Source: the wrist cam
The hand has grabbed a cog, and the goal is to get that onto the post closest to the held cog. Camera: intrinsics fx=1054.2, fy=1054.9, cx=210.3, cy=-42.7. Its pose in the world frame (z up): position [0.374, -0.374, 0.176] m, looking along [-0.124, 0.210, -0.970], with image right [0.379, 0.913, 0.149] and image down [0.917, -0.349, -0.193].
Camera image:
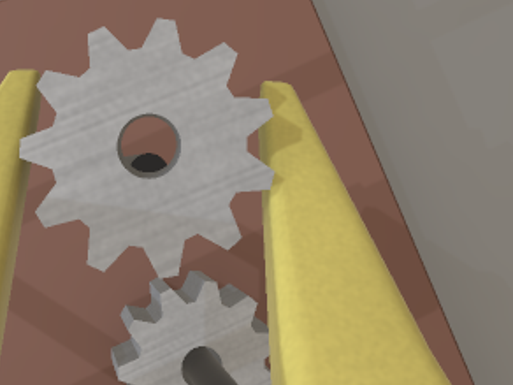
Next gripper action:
Tilt the cog's tail end 5 degrees right, pivoting on its leading end. Shift the cog 3.5 mm down in the image. Then guide it straight on.

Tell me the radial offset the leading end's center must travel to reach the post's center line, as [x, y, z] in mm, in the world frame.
[3.4, -0.9, 0.0]

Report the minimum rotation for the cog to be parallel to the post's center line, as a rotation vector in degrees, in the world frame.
[-5, 0, 0]

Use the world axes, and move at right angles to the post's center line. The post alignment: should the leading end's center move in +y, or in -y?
-y
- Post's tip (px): [148, 173]
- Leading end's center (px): [148, 144]
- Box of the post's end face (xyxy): [128, 153, 169, 194]
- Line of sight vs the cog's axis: 0 degrees
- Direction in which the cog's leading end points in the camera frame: [-0.06, 0.17, 0.98]
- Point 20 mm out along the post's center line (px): [166, 175]

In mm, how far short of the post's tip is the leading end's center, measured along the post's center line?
Can't tell exactly from nearly end-on: roughly 0 to 8 mm. A look from the side would help.
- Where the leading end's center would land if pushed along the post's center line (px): [145, 145]
